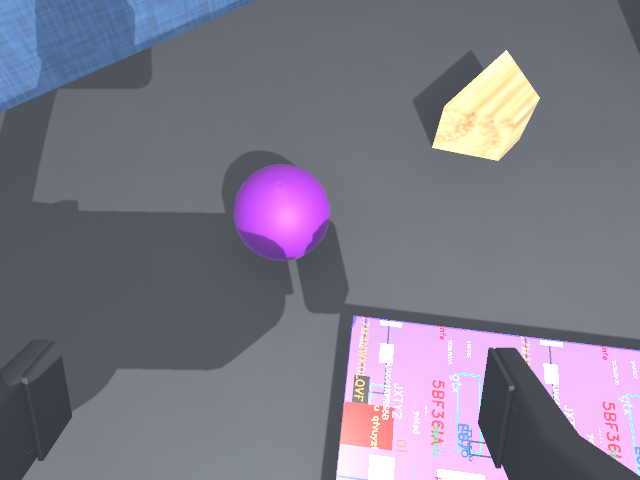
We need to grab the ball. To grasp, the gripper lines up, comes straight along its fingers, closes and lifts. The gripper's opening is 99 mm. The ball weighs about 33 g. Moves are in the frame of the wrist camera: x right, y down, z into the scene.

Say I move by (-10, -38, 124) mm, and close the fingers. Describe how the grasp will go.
It slips out of the fingers as they lift.

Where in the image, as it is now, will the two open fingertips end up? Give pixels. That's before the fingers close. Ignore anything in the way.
(169, 229) and (382, 232)

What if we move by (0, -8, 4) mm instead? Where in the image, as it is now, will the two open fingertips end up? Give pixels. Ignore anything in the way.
(74, 341) and (477, 348)
